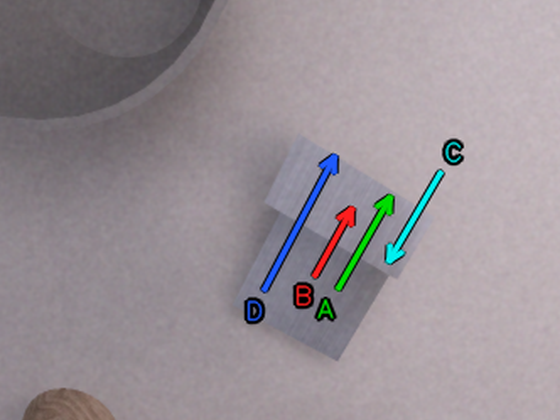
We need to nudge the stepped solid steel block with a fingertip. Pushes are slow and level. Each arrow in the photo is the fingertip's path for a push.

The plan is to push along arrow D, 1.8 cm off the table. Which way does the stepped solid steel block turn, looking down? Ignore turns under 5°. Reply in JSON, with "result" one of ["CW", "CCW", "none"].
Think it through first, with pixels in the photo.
The push goes from (264, 289) to (334, 157).
In the photo, it goes mostly up.
The center of mass is at (340, 234).
The push's line passes left of the center of mass.
Pushing up, left of the center of mass, turns it clockwise.
Answer: {"result": "CW"}
